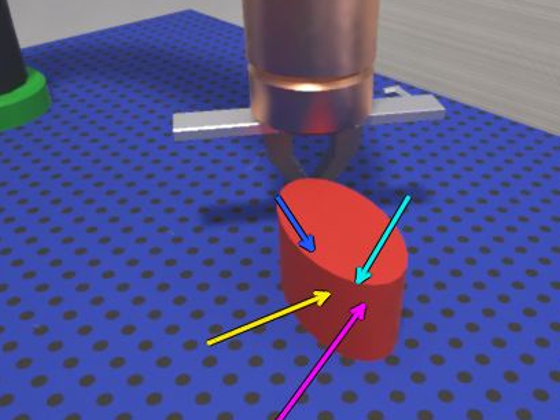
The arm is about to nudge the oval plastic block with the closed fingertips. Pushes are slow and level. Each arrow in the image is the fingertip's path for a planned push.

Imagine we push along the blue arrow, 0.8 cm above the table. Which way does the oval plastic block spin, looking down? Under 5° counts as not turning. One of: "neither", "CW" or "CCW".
neither
